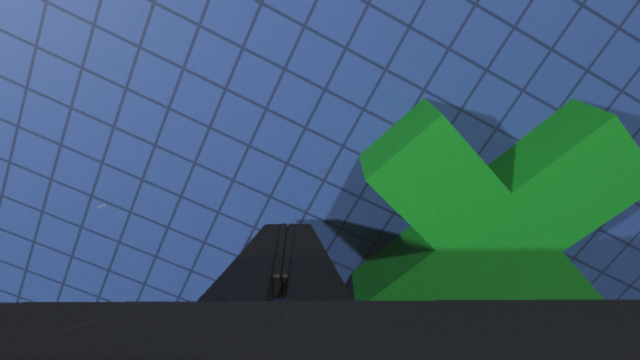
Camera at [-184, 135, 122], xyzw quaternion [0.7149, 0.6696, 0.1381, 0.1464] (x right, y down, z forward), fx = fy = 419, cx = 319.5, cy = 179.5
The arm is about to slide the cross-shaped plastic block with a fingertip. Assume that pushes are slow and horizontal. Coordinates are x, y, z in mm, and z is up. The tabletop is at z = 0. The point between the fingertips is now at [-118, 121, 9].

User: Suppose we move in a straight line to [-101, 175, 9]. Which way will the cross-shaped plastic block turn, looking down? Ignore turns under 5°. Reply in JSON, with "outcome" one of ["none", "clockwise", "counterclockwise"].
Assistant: {"outcome": "counterclockwise"}
